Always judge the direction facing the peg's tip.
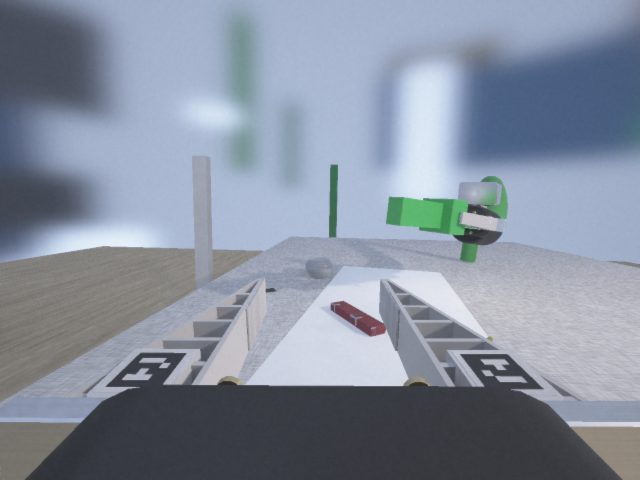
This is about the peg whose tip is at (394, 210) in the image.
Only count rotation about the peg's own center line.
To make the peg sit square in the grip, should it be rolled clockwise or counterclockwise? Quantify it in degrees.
0 degrees
